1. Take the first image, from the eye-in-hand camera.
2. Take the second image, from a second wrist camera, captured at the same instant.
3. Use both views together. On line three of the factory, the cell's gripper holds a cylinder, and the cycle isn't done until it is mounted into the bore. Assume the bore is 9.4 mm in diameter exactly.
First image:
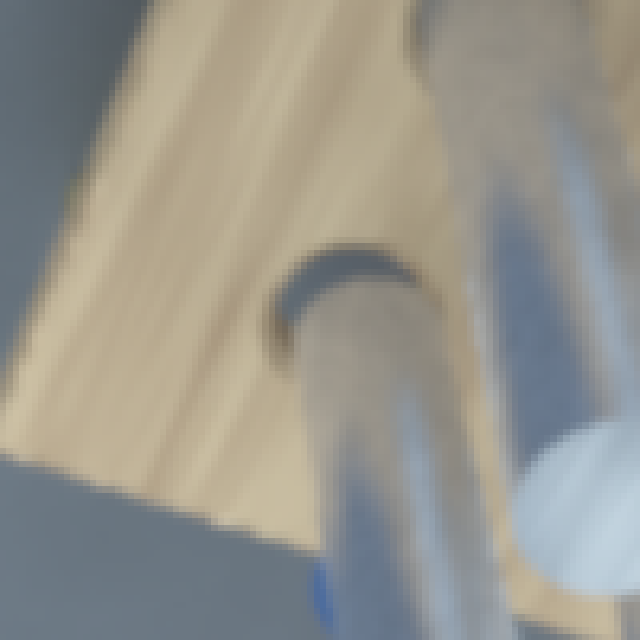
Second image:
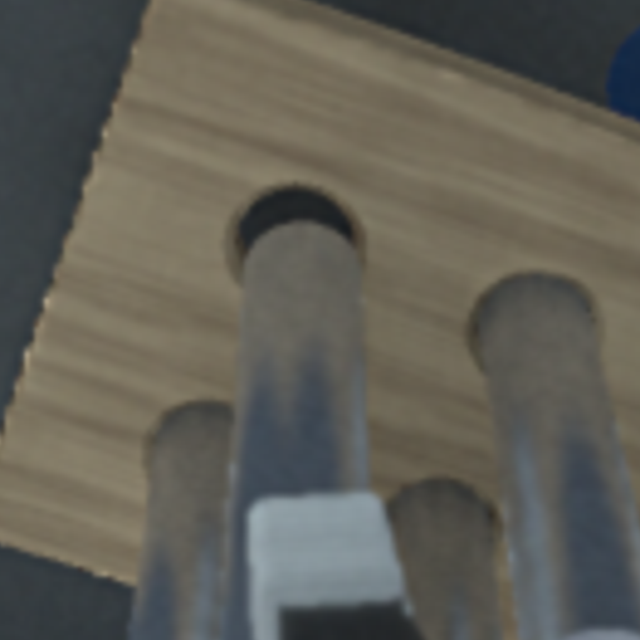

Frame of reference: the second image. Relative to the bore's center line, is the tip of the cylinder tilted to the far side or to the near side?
near side
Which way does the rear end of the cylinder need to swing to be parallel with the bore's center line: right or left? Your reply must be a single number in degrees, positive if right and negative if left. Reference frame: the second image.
0
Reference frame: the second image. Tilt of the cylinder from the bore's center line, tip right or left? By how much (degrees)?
0°
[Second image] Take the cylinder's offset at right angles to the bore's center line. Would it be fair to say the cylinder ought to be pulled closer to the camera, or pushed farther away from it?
pulled
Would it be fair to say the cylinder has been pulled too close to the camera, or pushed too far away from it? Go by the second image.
pushed
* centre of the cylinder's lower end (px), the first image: [369, 344]
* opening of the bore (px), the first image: [351, 323]
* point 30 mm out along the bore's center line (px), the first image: [388, 628]
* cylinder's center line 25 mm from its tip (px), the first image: [417, 599]
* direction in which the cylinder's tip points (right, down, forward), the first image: [-0.03, -0.68, 0.74]
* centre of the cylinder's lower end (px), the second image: [302, 275]
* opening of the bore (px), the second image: [295, 247]
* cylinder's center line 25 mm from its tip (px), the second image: [300, 452]
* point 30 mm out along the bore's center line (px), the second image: [291, 445]
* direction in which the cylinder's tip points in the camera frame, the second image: [0.12, -0.61, 0.78]
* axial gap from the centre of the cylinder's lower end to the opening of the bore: 3.3 mm
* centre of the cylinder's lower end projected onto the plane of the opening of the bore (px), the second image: [302, 256]
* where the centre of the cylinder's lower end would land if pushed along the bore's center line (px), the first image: [365, 315]
